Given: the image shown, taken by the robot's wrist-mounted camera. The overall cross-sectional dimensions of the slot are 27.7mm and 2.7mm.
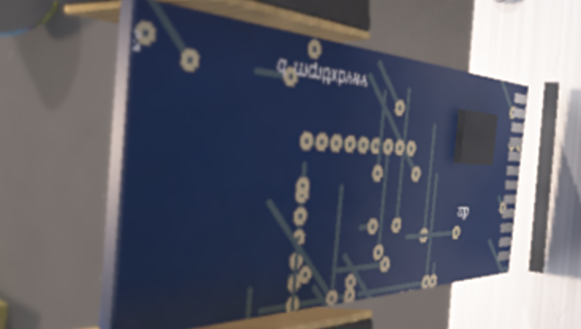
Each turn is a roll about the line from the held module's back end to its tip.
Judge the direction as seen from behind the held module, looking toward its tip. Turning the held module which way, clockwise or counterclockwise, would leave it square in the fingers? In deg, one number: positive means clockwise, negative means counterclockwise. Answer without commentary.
-7.2
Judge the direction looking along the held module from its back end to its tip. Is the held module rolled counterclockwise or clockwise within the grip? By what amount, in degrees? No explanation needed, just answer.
clockwise, 7.2 deg
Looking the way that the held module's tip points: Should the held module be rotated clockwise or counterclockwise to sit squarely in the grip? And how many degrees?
counterclockwise, 7.2 deg
